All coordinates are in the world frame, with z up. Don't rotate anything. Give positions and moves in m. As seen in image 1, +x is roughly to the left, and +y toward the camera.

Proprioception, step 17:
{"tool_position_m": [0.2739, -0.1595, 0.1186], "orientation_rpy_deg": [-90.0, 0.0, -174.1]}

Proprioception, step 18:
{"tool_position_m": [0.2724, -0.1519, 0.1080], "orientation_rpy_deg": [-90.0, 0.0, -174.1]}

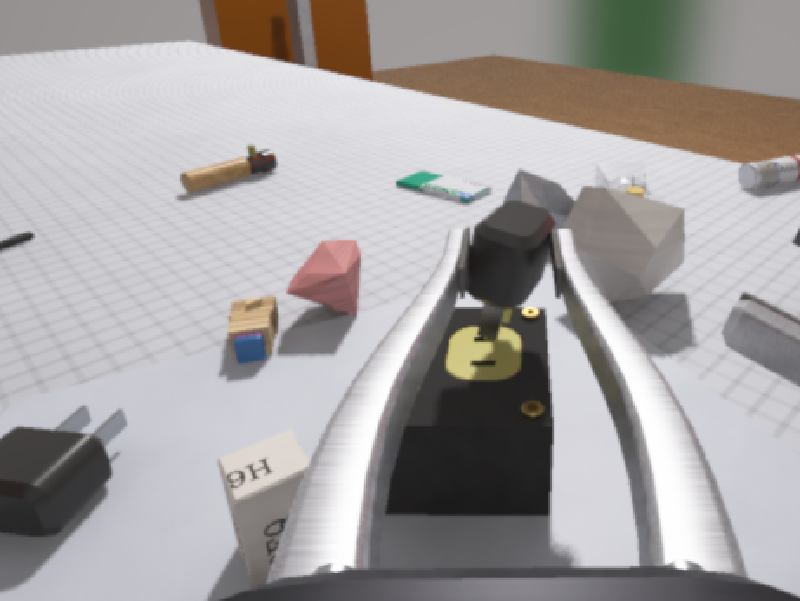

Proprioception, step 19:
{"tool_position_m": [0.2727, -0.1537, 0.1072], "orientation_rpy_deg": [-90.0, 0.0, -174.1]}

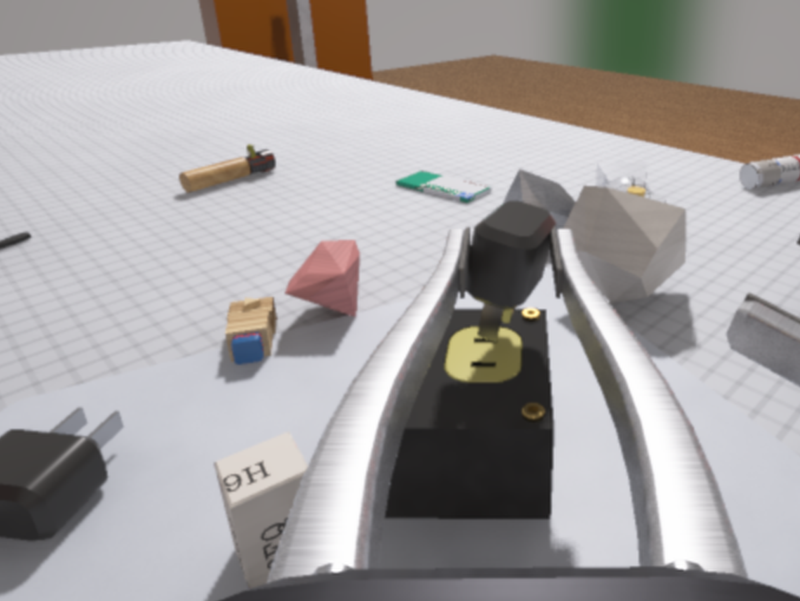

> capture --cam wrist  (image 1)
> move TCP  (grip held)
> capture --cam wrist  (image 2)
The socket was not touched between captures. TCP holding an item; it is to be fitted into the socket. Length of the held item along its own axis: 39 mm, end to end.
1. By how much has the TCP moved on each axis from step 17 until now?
[-0.0012, 0.0058, -0.0114]

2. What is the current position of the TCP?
[0.2727, -0.1537, 0.1072]
